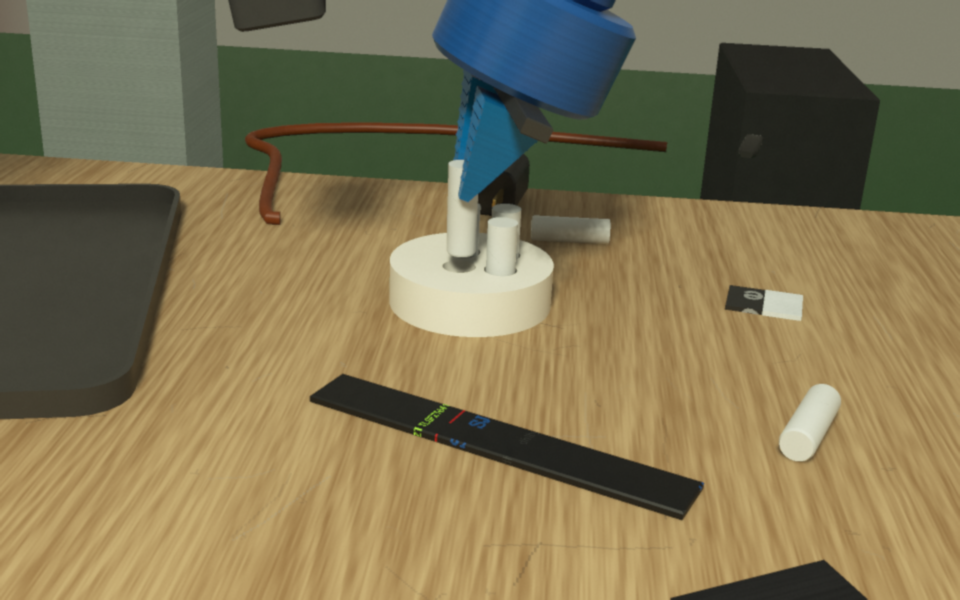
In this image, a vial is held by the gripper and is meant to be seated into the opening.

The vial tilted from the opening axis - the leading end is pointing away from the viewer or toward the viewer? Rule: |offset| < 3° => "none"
none
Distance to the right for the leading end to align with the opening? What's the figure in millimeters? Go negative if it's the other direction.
-0.6
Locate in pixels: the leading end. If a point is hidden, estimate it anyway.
[461, 252]
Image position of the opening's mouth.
[459, 266]
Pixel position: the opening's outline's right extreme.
[475, 267]
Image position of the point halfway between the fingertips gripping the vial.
[460, 190]
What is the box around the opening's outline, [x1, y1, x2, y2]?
[442, 260, 475, 272]
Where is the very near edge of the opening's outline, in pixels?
[458, 272]
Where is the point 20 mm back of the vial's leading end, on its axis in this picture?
[462, 206]
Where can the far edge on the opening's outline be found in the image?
[459, 260]
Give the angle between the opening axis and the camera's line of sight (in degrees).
68°
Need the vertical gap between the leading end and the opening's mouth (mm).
6.4 mm
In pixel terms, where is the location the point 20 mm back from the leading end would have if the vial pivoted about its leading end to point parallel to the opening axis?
[462, 206]
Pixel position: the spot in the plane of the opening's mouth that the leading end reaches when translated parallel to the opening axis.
[460, 266]
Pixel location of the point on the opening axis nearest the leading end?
[459, 252]
